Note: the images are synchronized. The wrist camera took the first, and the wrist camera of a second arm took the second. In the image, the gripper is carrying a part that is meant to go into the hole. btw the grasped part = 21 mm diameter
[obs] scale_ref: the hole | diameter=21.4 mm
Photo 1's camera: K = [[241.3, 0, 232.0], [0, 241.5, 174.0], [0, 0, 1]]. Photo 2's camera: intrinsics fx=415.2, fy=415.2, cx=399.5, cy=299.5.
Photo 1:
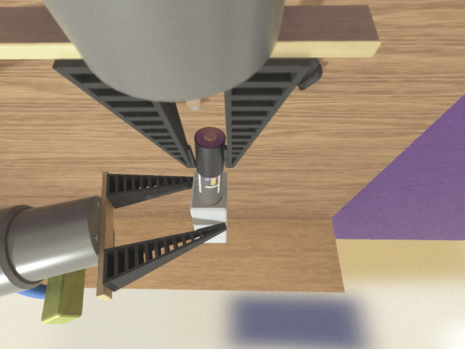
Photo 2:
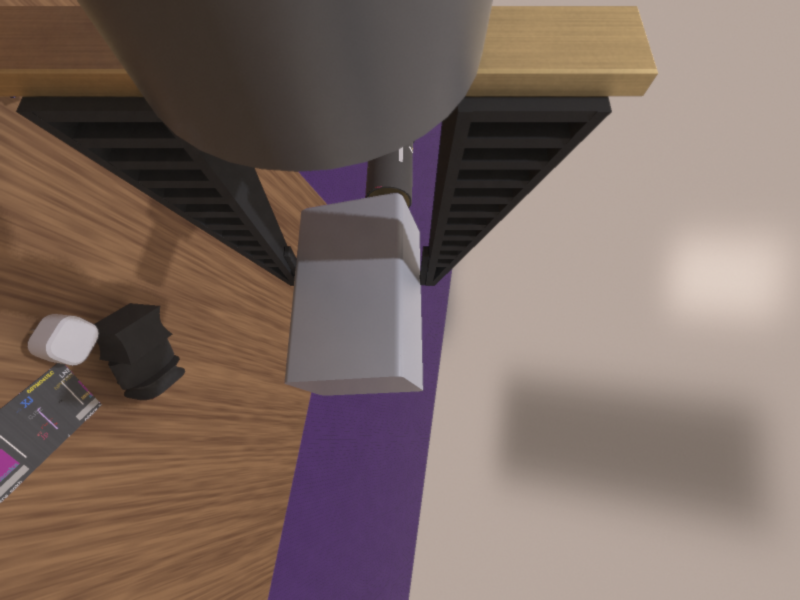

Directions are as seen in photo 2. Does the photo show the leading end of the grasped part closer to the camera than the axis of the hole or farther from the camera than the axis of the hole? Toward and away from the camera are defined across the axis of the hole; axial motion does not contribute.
closer
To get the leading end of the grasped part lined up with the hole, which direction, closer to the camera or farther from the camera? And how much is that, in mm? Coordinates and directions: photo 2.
2 mm farther
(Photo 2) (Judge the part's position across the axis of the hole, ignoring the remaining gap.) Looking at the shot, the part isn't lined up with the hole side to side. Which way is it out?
Right
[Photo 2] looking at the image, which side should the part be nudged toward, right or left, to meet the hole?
left
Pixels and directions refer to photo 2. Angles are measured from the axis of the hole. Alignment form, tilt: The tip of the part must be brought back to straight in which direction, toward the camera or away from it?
The tip must be brought back 3° away from the camera.
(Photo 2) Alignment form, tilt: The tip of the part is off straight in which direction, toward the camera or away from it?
The tip is off straight by 3° toward the camera.
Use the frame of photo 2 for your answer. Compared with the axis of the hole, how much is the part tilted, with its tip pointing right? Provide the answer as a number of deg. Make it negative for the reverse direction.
-2
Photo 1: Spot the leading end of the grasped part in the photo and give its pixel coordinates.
x=209, y=194
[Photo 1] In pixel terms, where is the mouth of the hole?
x=210, y=195
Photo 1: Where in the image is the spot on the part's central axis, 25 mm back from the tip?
x=209, y=177
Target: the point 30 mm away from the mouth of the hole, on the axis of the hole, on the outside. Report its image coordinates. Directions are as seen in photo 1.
x=209, y=175
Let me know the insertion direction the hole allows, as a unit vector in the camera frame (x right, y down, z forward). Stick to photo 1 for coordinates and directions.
[-0.02, 0.62, 0.78]
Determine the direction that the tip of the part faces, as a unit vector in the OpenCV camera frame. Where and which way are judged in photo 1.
[-0.08, 0.61, 0.79]
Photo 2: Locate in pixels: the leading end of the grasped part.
x=388, y=202
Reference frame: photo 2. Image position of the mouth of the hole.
x=378, y=218
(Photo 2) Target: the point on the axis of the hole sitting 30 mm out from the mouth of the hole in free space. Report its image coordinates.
x=379, y=163
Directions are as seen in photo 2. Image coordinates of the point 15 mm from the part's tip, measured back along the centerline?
x=389, y=175
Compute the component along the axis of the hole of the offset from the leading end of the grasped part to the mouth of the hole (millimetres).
8
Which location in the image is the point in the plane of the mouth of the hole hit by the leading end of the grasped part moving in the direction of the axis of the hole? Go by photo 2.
x=388, y=216
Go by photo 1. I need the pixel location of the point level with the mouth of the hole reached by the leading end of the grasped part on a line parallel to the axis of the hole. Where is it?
x=210, y=199
